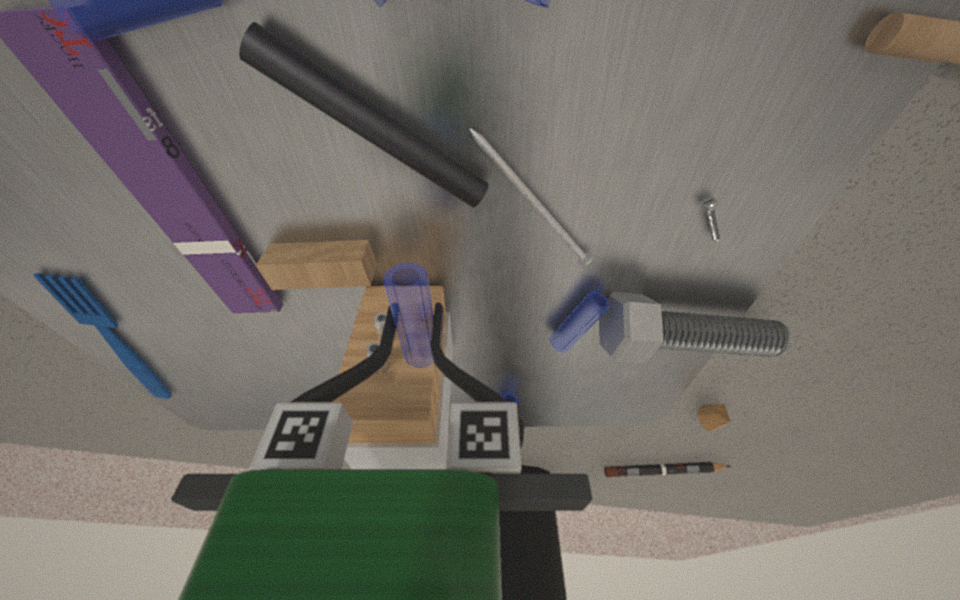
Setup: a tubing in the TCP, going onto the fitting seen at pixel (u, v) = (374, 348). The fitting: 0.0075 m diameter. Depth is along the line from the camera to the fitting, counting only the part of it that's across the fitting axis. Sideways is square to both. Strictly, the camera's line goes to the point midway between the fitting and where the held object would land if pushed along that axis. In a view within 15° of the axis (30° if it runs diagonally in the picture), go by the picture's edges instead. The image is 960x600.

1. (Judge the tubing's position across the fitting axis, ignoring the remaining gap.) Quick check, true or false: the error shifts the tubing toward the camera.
True

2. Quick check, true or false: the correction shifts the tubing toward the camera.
False

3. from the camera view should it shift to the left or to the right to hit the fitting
to the left
